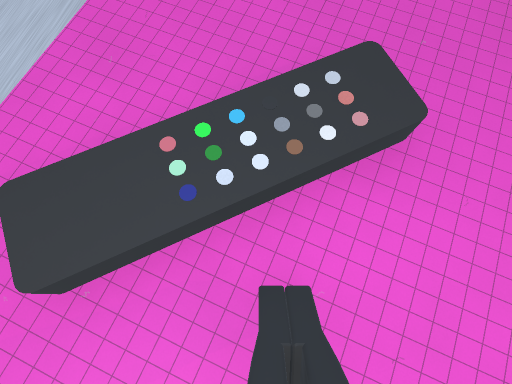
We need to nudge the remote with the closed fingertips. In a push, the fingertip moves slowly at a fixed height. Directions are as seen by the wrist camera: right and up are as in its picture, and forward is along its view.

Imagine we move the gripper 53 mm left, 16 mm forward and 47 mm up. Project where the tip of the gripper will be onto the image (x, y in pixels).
(156, 184)

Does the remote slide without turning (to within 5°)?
No

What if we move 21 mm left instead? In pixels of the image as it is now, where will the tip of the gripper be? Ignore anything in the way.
(227, 307)
